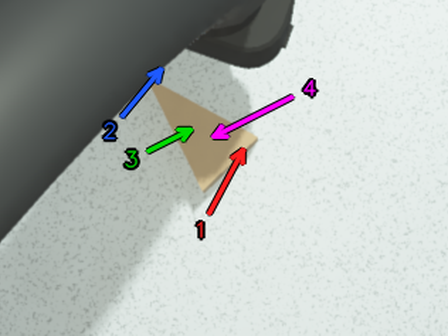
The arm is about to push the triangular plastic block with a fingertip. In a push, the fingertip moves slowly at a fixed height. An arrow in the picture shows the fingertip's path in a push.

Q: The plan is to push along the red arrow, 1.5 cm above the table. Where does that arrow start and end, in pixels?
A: From (209, 213) to (242, 150)

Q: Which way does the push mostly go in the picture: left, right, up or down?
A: up

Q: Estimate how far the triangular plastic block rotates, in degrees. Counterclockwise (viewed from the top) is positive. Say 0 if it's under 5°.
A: 10
